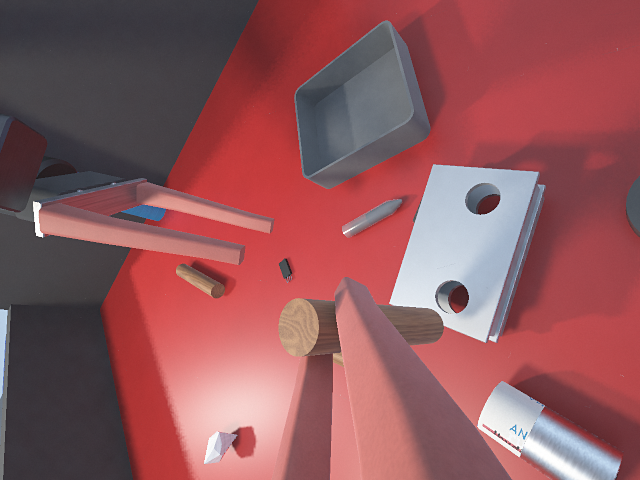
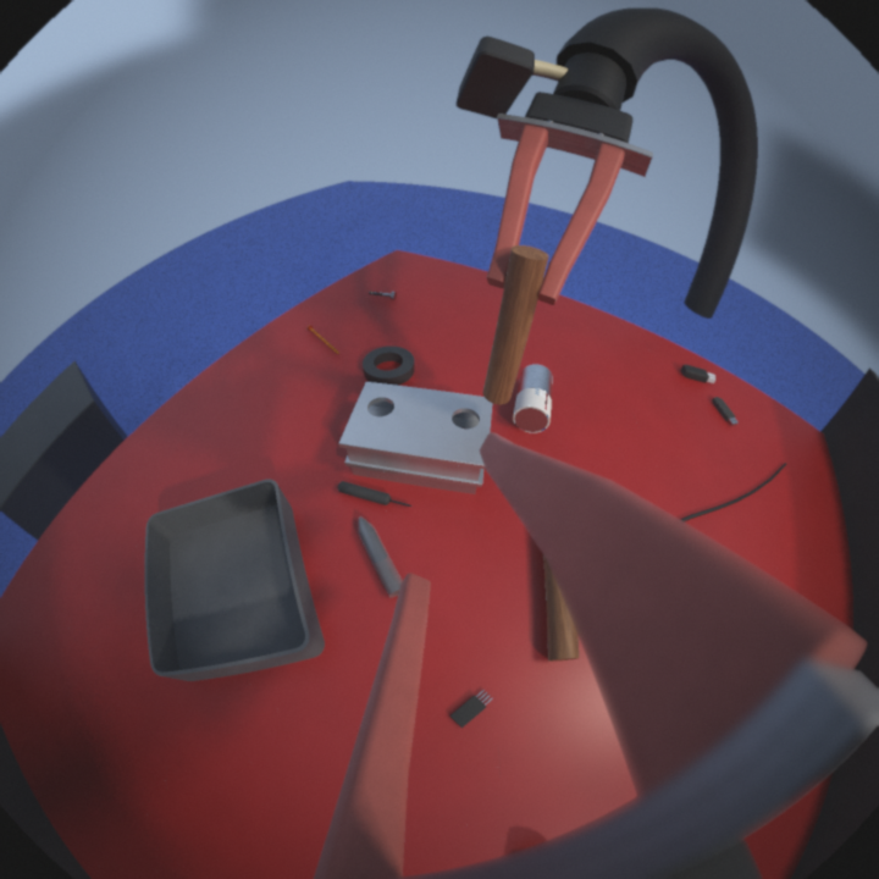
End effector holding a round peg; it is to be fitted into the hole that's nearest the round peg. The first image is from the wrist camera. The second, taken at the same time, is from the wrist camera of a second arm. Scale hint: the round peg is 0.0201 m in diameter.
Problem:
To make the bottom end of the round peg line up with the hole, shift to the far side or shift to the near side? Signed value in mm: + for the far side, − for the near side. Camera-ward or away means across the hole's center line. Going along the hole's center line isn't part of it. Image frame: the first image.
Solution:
-2.4

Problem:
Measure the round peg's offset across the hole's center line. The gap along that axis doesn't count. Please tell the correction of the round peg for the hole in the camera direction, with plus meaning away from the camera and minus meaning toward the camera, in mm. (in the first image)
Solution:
-2.4 mm

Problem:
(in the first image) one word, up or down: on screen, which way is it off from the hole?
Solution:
down

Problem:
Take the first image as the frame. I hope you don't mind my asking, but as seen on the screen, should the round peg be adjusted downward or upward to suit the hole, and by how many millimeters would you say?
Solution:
Upward, 19.6 mm

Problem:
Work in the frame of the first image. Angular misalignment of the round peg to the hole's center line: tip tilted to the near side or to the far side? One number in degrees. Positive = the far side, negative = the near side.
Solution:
-1
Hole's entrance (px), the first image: (451, 296)
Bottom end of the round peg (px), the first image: (426, 325)
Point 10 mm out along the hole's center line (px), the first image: (445, 295)
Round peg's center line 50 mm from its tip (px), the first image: (381, 326)
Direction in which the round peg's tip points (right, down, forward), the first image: [0.66, 0.18, 0.73]
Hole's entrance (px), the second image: (465, 418)
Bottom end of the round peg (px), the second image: (496, 394)
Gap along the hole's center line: 27.4 mm
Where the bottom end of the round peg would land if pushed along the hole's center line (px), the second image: (491, 420)
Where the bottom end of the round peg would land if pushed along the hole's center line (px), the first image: (444, 326)
